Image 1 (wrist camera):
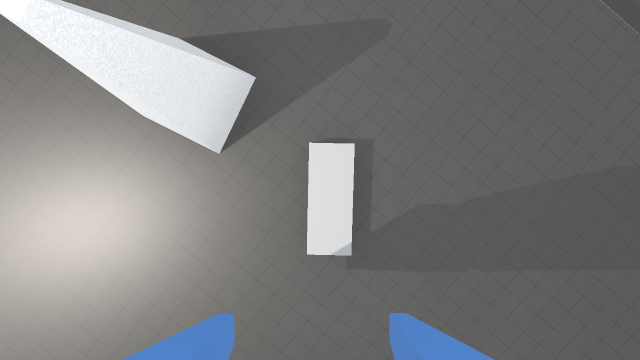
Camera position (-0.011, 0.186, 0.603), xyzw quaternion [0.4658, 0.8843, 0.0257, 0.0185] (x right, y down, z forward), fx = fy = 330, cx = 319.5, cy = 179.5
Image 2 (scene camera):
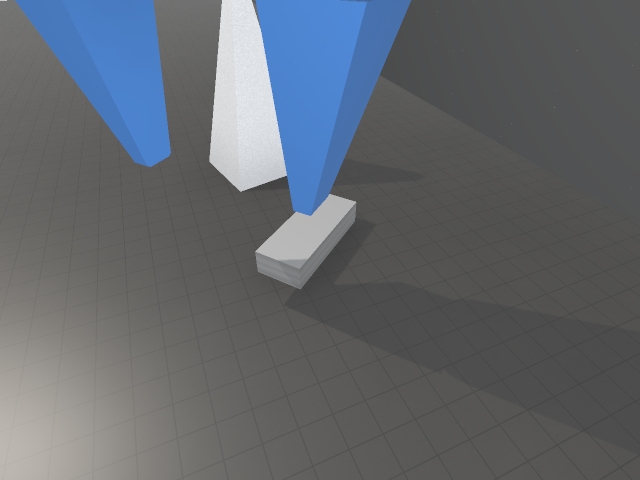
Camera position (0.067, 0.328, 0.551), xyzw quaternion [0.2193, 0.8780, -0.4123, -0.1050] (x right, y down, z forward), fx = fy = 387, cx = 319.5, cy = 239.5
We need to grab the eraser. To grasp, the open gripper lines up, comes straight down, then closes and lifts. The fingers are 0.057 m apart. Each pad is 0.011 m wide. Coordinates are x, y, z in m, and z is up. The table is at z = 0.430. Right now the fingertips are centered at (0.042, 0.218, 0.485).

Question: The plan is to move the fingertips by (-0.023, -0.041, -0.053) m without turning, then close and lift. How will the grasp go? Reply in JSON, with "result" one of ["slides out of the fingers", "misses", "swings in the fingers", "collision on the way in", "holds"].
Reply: {"result": "collision on the way in"}

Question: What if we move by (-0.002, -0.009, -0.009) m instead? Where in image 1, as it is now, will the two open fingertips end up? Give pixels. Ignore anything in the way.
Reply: (223, 298) and (368, 297)

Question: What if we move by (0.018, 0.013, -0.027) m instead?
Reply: (253, 344) and (379, 344)
